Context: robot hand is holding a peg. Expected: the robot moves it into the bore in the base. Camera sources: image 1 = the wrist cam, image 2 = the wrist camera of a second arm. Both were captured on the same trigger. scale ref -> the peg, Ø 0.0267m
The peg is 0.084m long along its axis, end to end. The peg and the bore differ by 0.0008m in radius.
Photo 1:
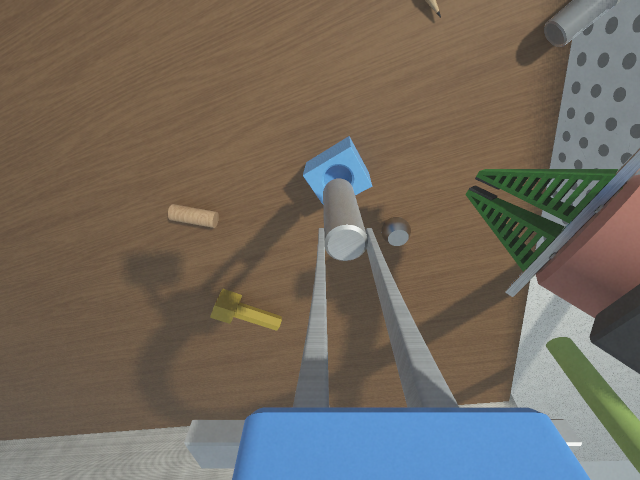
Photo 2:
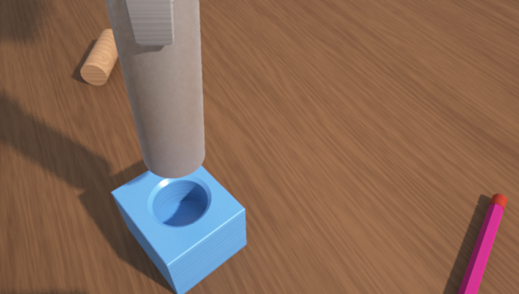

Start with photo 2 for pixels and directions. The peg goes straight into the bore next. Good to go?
No. Swing the peg's back end 3 degrees left and 4 degrees to the far side, pivoting on its tip. Move the peg 2.6 mm left. Then slide it straight in.
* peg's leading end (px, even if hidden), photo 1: [338, 192]
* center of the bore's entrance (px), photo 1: [337, 179]
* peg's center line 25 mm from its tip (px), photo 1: [339, 204]
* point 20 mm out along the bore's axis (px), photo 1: [338, 188]
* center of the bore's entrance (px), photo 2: [179, 199]
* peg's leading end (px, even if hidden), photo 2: [174, 156]
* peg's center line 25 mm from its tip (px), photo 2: [169, 117]
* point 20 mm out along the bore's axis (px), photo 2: [173, 175]
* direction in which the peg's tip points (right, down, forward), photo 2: [-0.10, 0.64, 0.76]
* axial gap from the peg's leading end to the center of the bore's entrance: 33.2 mm
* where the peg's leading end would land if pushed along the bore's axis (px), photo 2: [185, 199]
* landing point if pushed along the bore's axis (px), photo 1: [338, 177]
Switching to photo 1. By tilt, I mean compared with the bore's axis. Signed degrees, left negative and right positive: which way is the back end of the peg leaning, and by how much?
+3°
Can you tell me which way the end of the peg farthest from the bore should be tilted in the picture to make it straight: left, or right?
Left
